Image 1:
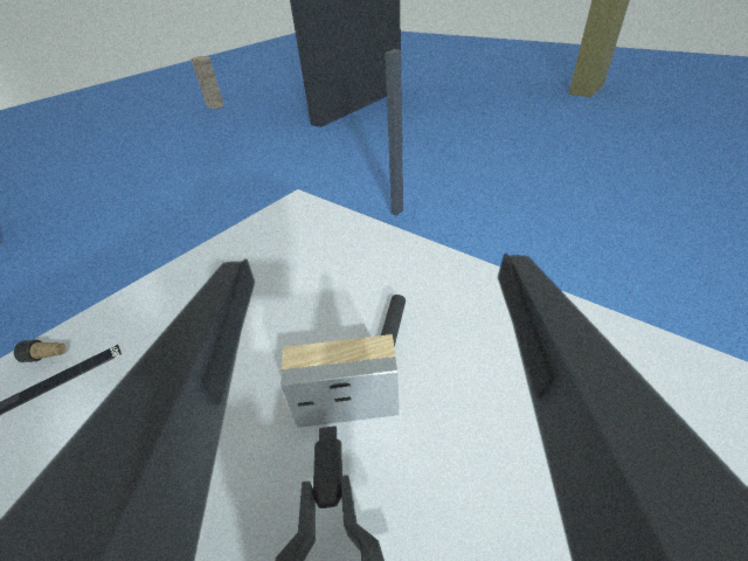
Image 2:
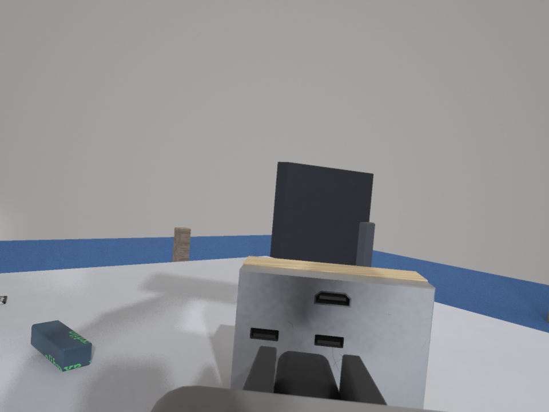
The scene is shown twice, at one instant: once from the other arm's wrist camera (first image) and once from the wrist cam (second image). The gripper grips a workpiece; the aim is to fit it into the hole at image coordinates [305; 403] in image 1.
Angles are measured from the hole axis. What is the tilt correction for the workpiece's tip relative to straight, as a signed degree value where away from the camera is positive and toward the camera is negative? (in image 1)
-10°

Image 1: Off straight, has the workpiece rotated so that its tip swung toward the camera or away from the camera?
Away from the camera

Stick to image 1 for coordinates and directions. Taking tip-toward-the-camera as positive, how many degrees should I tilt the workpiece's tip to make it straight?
10 degrees

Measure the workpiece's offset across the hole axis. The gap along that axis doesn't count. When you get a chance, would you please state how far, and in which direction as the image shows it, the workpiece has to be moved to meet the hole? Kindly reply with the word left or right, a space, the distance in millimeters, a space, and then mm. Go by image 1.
left 16.3 mm

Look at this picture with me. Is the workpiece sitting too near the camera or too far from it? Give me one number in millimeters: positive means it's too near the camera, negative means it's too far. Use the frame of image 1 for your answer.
+3.1 mm
